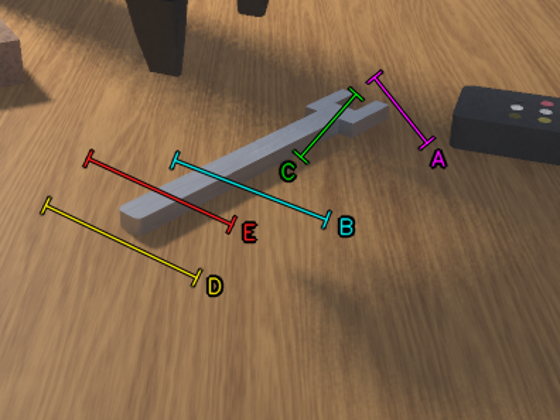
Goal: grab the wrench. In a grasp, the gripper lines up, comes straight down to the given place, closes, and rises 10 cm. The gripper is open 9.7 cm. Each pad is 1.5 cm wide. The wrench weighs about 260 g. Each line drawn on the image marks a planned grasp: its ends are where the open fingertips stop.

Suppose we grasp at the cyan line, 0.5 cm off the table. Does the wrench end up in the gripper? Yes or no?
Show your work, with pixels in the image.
Open fingertips: (174, 160) and (326, 219)
Way in: clear.
The fingers overlap it by 0.4 cm from their tips.
Width at the pads: 1.6 cm
Once gripped, the pads press on it head-on.
Weight: about 260 g
Center of mass: (272, 150), 4.4 cm horizontally from the middle of where it's gripped
The pads can hold that.
Answer: Yes
